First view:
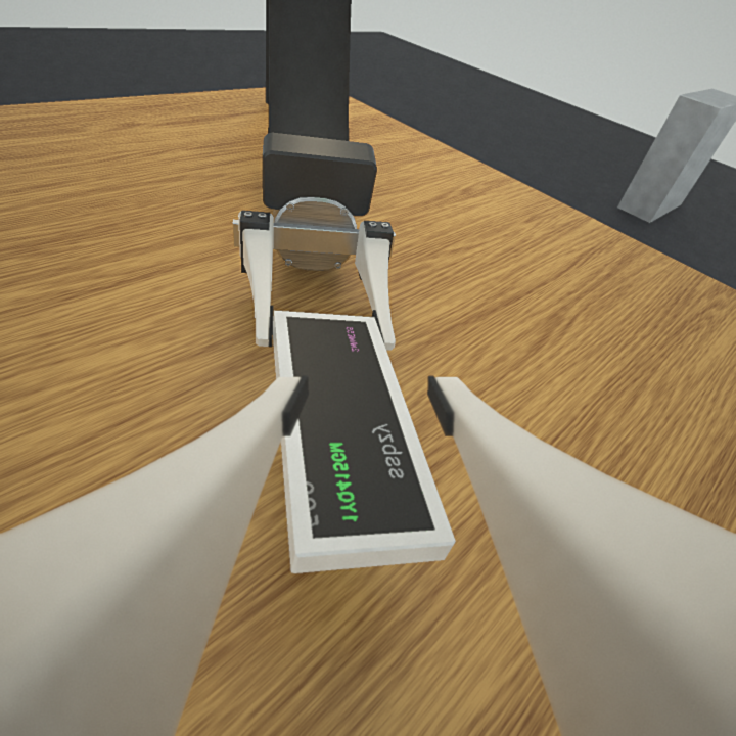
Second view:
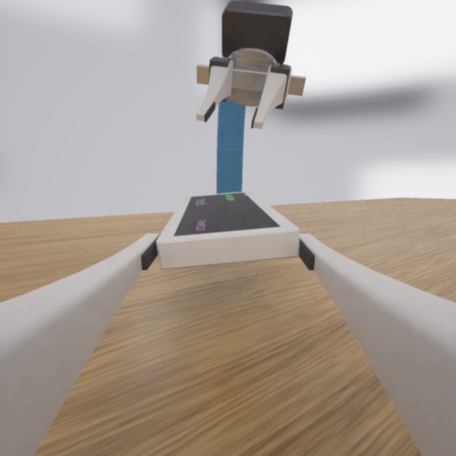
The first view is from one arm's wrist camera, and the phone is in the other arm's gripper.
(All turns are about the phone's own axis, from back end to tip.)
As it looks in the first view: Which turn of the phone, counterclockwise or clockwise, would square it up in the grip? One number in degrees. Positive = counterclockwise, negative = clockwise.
4
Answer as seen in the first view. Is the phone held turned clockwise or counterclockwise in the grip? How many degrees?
4 degrees clockwise
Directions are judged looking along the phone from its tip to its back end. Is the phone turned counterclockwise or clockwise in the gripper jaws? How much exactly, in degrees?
4 degrees clockwise
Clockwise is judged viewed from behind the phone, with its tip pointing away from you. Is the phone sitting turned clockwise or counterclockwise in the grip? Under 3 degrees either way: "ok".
Counterclockwise
